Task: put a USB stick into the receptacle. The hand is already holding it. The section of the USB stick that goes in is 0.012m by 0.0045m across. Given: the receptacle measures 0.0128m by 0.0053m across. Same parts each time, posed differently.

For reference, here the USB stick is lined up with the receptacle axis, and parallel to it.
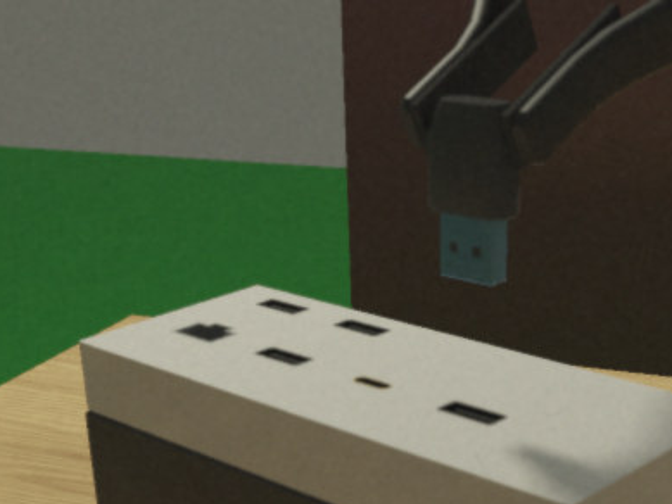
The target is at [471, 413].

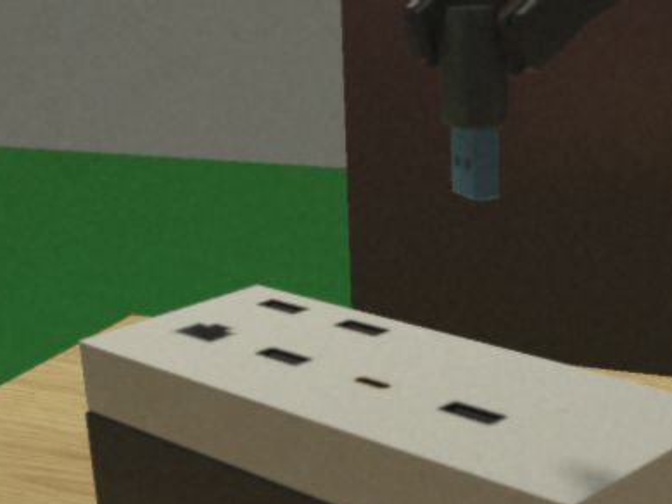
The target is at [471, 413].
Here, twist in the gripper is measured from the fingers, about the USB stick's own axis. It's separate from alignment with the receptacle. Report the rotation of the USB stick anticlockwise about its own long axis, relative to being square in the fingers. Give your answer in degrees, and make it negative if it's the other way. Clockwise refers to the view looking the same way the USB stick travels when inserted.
-30.8

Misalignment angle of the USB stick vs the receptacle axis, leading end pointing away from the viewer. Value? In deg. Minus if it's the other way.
-3.8

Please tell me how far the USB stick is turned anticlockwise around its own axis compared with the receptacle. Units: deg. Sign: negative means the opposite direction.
-30.7

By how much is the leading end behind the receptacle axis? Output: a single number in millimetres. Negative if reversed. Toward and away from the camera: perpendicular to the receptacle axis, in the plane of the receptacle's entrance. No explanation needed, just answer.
1.7
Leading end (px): [475, 194]
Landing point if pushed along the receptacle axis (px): [473, 409]

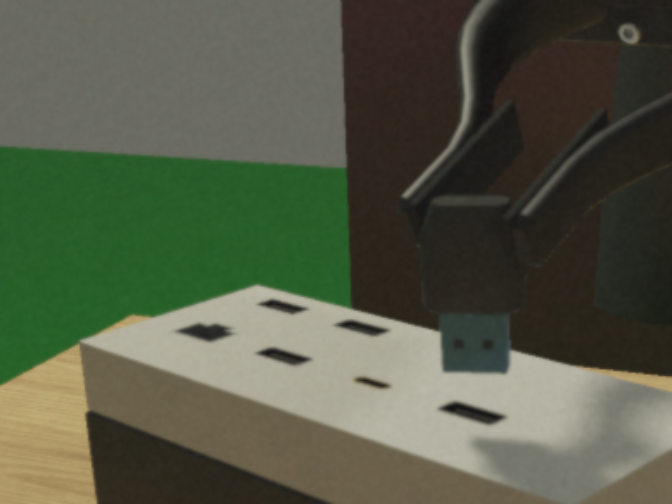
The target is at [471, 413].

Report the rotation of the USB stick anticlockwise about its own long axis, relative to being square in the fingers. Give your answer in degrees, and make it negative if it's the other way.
23.8

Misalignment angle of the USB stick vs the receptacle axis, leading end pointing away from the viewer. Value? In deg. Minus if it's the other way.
3.4

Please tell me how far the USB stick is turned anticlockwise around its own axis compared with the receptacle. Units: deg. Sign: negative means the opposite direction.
29.1

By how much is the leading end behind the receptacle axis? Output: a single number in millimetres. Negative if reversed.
-6.1
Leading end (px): [476, 368]
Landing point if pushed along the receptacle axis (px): [475, 425]

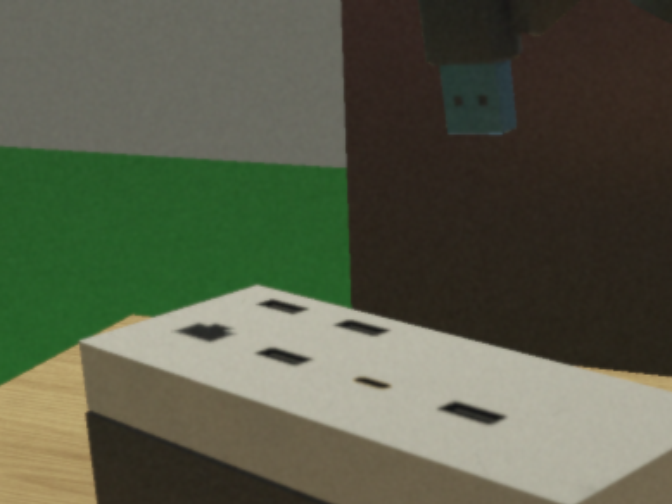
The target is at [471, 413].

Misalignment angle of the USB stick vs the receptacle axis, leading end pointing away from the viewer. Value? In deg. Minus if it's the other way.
1.1

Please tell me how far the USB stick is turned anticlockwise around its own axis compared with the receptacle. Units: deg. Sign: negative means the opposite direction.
2.4

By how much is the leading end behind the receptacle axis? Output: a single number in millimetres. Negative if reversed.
1.6
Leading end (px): [482, 131]
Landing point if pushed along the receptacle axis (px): [479, 409]

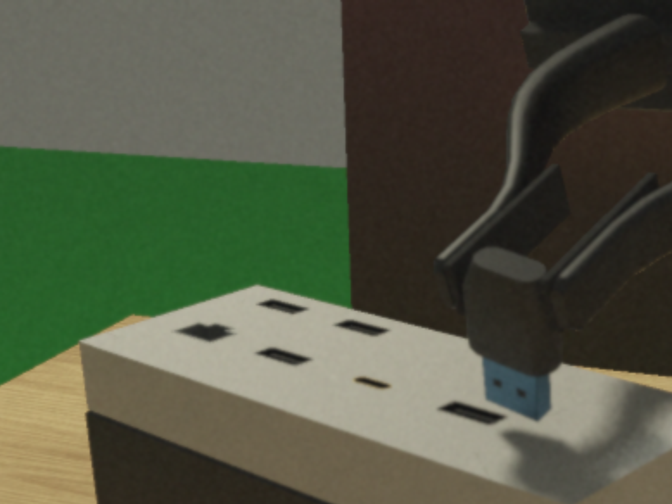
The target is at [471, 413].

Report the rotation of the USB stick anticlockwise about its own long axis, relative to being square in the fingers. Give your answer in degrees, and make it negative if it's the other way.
-1.2

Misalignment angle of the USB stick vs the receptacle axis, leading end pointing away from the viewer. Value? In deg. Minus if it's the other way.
19.8

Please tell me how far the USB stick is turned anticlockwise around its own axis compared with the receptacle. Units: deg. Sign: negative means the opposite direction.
1.2

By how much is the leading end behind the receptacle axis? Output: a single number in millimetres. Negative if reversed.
-7.5
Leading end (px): [518, 405]
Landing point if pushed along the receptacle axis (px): [517, 428]

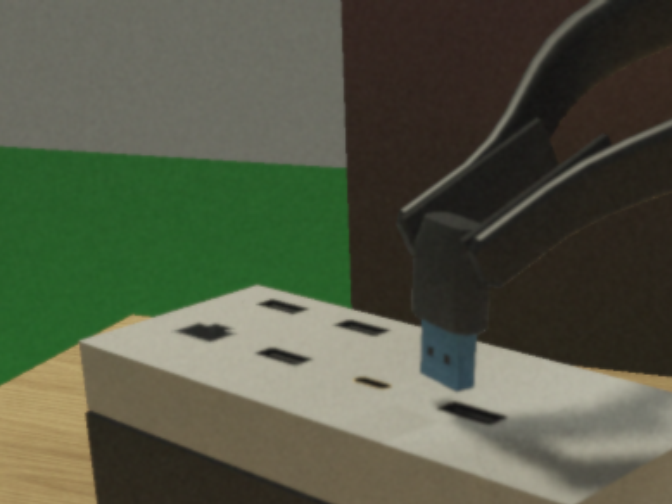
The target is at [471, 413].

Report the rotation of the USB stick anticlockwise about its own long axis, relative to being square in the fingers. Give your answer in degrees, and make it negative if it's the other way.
4.2

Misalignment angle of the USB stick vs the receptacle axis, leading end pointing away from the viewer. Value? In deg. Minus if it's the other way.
0.7

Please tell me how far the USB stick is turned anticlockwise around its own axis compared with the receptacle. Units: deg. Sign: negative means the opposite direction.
-13.4

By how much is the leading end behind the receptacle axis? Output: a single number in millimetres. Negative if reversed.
5.4
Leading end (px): [446, 381]
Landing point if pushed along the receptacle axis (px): [446, 402]
